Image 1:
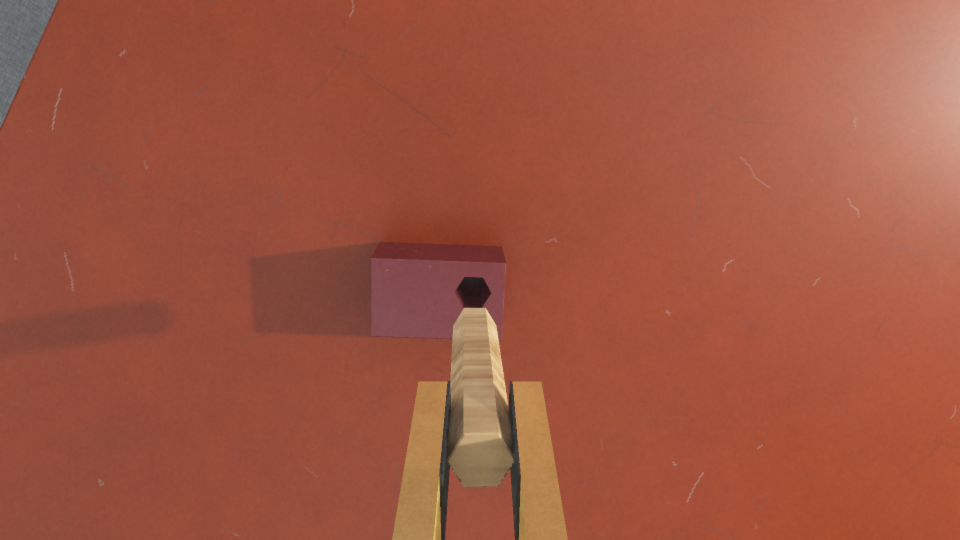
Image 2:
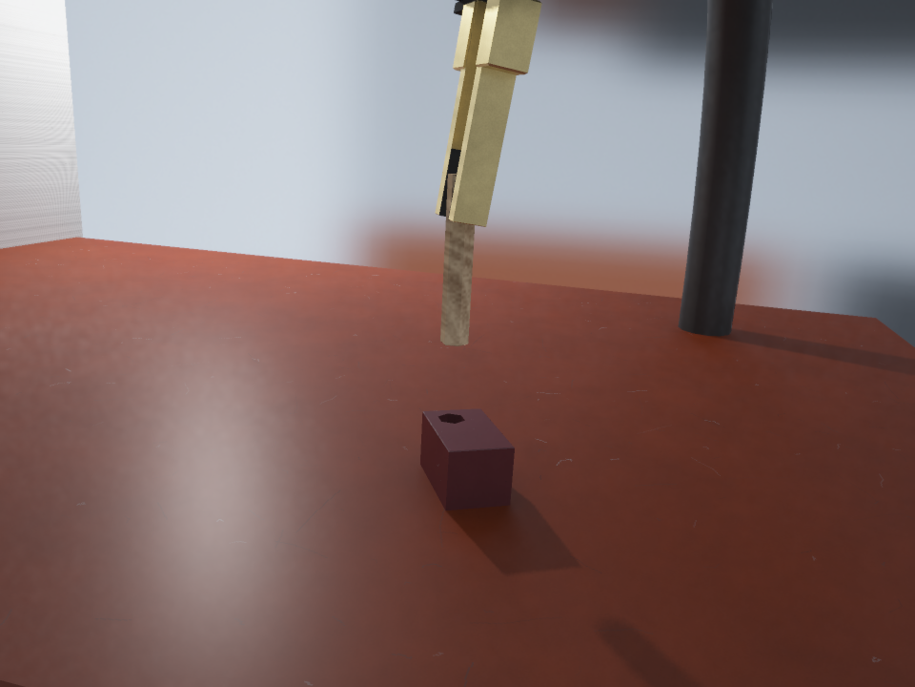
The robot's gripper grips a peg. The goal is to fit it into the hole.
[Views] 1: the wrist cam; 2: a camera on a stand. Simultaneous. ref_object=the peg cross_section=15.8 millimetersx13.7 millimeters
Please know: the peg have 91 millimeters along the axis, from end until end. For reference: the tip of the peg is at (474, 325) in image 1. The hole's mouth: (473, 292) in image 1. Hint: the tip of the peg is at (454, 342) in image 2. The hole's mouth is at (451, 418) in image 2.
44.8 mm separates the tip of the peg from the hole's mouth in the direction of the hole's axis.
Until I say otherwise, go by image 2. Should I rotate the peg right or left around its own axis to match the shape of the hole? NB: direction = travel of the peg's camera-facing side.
Left
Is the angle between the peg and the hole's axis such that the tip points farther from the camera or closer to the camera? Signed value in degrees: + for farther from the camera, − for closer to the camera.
0
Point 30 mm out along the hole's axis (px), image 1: (474, 314)
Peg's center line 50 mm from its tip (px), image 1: (477, 383)
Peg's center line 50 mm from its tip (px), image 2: (458, 253)
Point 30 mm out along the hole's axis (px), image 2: (454, 368)
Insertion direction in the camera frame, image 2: [-0.06, 0.96, 0.27]
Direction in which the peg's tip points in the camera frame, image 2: [-0.05, 0.96, 0.27]
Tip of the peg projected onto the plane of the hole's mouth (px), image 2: (449, 418)
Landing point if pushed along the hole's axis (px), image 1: (473, 290)
